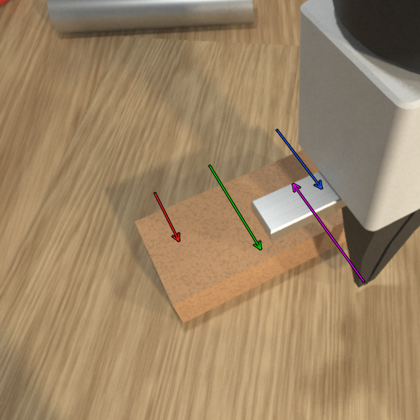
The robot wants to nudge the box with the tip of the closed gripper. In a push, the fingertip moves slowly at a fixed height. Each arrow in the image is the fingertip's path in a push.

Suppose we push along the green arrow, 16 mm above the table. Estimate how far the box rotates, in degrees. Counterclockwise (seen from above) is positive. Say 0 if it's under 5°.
0
